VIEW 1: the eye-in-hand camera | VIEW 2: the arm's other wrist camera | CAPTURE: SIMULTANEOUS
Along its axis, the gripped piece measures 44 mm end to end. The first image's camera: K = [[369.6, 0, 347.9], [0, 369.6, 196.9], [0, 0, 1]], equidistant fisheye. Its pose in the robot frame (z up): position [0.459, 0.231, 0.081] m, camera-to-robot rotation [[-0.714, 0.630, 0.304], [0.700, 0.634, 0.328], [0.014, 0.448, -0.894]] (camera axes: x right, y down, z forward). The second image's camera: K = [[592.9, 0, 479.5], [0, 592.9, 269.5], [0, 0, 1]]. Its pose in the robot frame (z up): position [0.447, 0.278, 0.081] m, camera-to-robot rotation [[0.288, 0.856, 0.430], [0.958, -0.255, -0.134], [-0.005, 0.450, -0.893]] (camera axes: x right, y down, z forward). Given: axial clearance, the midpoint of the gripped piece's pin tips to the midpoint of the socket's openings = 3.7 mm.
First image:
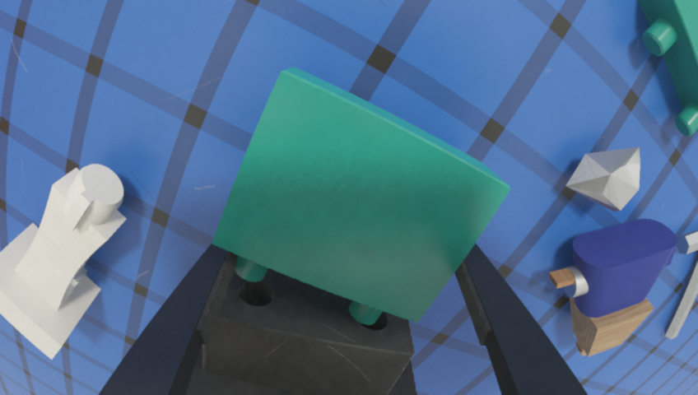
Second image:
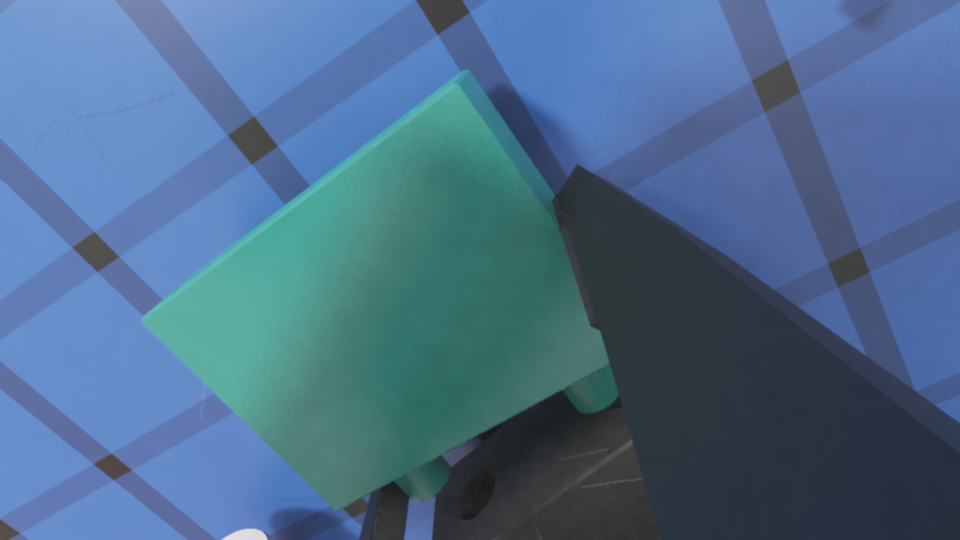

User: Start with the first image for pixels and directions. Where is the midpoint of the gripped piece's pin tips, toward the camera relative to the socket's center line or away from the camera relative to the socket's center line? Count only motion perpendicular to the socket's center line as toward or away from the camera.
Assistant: toward
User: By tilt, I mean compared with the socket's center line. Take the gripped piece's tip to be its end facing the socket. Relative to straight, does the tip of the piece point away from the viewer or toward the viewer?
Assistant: toward
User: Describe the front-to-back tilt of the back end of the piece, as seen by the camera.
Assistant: Leaning away from the camera
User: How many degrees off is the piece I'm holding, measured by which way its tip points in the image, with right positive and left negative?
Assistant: -10°
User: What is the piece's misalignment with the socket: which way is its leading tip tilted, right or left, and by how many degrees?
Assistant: Left, 10 degrees
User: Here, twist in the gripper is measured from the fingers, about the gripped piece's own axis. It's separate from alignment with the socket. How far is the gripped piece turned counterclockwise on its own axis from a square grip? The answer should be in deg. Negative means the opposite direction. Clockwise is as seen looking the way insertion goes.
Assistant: 2
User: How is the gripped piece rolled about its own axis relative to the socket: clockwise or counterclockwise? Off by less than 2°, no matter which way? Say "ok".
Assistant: ok
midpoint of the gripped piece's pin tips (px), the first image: [306, 295]
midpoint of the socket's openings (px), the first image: [314, 306]
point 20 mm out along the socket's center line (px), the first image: [336, 239]
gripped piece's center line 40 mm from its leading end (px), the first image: [392, 139]
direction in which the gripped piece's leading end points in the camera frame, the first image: [-0.45, 0.83, 0.33]
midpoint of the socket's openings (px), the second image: [545, 441]
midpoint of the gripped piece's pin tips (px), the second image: [513, 441]
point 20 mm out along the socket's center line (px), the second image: [439, 360]
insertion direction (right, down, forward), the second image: [0.72, 0.62, 0.31]
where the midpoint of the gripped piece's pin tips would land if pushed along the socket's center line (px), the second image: [531, 455]
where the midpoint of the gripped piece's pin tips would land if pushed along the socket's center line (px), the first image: [303, 306]
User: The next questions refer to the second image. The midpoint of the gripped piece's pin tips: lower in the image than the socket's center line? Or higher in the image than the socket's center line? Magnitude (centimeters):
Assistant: lower, 0.27 cm
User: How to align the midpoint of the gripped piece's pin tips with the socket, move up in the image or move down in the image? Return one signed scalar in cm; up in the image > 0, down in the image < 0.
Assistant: 0.27
